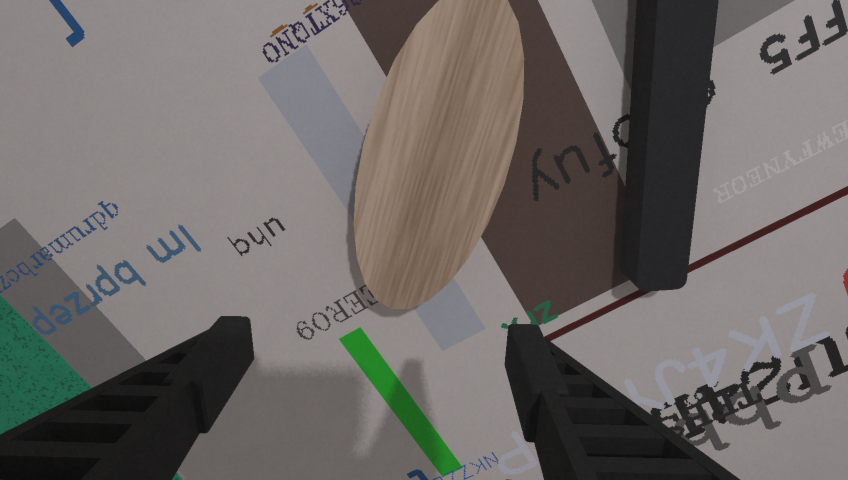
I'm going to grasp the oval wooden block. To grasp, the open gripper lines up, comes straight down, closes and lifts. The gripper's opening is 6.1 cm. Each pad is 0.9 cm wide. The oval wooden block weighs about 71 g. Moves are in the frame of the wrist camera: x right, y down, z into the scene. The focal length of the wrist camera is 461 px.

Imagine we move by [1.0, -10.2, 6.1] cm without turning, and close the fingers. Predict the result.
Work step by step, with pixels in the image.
Open fingertips: [339, 29] and [503, 34]
Their height above the table: 1.0 cm
Way in: a finger hits the oval wooden block at [508, 48].
Answer: A finger hits the oval wooden block on the way in.

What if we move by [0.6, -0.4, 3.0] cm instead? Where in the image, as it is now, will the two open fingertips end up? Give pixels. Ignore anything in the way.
[308, 305] and [508, 310]

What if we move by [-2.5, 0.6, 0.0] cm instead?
[147, 362] and [400, 369]

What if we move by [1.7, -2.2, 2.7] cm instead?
[342, 245] and [544, 251]

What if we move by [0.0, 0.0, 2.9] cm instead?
[288, 318] and [489, 323]

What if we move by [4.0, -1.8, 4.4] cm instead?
[419, 256] and [600, 261]

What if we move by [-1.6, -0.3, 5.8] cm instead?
[268, 297] and [434, 301]

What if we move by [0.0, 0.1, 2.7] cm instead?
[286, 323] and [489, 328]
